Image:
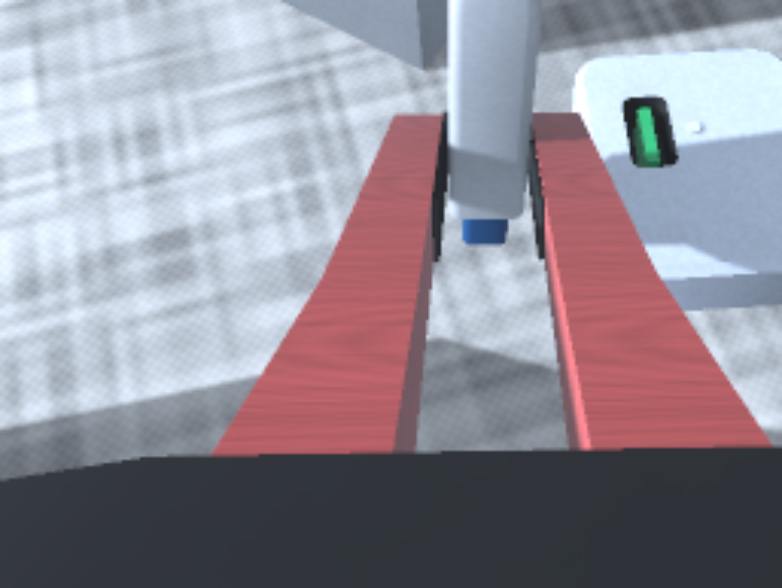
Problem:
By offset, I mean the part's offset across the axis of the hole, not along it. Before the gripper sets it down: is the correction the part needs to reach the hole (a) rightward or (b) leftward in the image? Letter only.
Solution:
a
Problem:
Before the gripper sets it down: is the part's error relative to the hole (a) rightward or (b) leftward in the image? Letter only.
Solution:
b
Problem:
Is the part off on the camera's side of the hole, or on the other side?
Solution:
the camera's side
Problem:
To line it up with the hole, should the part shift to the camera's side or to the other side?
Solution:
the other side
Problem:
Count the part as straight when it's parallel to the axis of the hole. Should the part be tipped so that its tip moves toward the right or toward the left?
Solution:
Its tip should move toward the right.
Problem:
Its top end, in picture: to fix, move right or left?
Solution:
left
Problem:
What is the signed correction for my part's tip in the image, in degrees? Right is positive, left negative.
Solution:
2°
